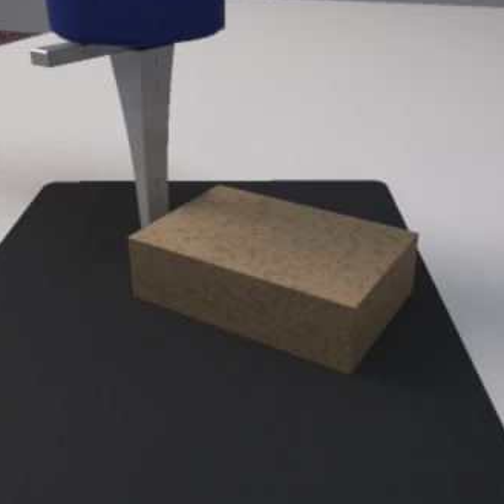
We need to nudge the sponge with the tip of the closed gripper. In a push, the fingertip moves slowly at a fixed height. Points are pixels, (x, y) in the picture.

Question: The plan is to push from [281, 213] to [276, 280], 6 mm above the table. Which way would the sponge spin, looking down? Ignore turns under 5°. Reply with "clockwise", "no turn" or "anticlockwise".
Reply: no turn

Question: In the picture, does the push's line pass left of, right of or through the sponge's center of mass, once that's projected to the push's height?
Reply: Through it

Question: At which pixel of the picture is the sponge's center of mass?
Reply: [274, 264]
